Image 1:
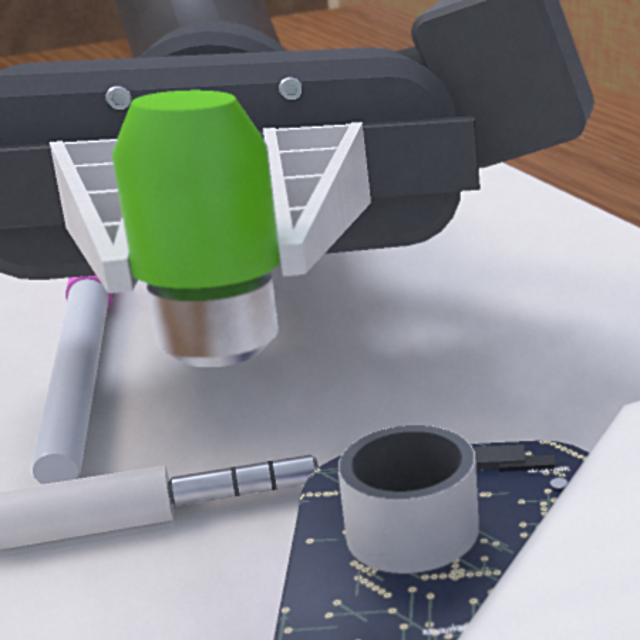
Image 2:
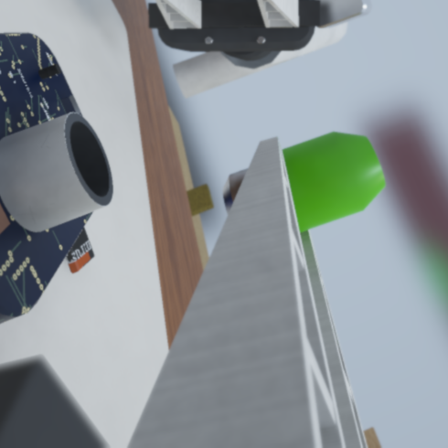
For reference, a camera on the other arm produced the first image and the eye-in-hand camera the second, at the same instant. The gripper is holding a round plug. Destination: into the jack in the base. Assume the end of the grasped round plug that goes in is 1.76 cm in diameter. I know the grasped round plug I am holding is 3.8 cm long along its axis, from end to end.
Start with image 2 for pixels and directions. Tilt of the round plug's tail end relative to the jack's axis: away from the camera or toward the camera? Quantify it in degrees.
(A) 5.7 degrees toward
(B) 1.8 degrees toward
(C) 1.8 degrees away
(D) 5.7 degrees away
A
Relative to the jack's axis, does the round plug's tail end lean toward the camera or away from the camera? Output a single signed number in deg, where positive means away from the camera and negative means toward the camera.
-5.7
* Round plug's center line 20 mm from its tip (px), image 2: (305, 184)
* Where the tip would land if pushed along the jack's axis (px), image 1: (242, 483)
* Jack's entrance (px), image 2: (90, 158)
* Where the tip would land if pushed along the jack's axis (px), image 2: (138, 247)
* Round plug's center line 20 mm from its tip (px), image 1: (202, 225)
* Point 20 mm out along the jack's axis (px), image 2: (174, 127)
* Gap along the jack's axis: 25 mm
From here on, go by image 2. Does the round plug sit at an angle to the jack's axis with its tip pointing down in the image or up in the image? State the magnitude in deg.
1.8 degrees up
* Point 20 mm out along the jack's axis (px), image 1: (398, 357)
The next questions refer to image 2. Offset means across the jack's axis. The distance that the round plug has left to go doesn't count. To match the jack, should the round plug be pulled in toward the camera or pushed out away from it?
Pulled in
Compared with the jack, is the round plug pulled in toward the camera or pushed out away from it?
Pushed out
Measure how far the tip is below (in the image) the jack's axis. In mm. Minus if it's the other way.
+24
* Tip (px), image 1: (220, 351)
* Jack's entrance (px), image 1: (407, 460)
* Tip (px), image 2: (231, 210)
